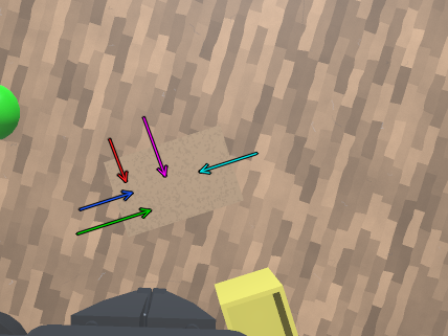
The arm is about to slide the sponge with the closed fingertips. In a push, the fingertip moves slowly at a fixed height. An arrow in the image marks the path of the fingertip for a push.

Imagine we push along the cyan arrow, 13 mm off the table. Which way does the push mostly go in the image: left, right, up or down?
left

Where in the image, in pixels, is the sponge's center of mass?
(174, 180)

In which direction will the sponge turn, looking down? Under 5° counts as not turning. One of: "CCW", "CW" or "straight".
straight
